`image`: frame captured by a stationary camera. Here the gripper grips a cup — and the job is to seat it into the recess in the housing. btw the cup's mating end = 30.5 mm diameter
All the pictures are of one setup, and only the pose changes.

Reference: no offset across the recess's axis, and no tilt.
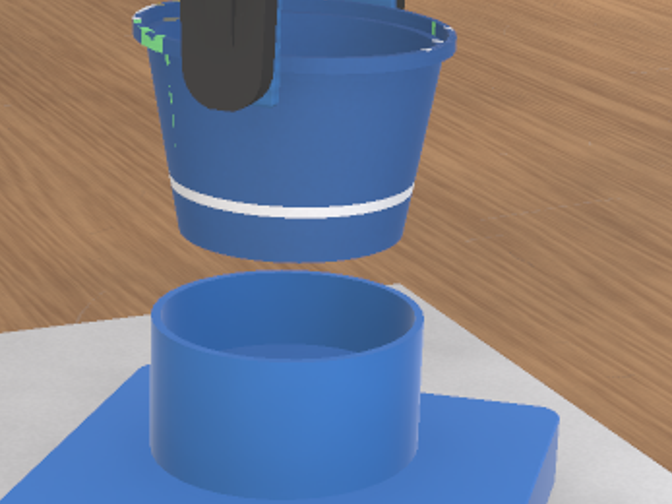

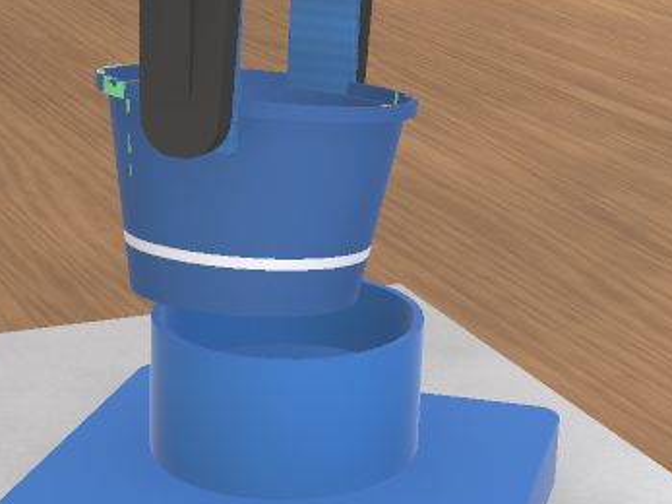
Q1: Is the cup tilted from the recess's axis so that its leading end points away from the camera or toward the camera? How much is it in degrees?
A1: 7° toward

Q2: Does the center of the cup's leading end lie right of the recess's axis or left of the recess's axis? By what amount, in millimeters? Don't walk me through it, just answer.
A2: 6 mm left

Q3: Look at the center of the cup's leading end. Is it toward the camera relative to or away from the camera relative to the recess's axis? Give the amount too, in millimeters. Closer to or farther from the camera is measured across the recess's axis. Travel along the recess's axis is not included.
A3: 3 mm toward

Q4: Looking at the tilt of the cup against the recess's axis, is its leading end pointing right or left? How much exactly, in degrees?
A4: 3° left

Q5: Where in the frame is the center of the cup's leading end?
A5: (245, 291)

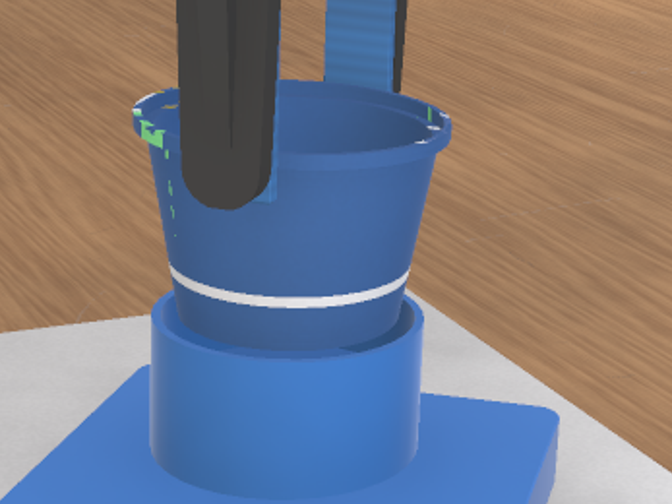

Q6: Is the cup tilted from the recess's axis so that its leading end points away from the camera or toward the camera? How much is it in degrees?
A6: 0°

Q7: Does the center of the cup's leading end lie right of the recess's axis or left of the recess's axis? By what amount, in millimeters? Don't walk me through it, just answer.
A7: 0 mm

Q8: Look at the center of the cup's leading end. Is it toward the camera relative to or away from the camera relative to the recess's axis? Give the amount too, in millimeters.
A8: 0 mm

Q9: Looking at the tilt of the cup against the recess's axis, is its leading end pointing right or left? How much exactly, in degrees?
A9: 0°

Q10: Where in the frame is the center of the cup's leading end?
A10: (289, 311)

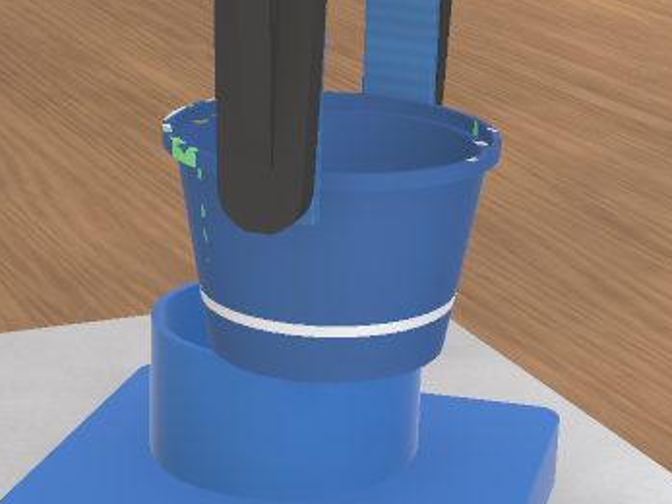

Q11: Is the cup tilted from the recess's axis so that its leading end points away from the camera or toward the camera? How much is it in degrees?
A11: 0°

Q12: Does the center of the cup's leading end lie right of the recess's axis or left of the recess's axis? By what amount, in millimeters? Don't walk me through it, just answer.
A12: 5 mm right

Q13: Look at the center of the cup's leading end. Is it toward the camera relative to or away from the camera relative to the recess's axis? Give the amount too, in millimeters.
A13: 17 mm toward

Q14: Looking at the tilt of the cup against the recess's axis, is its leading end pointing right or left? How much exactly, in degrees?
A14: 0°

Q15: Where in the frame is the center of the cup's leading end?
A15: (327, 339)
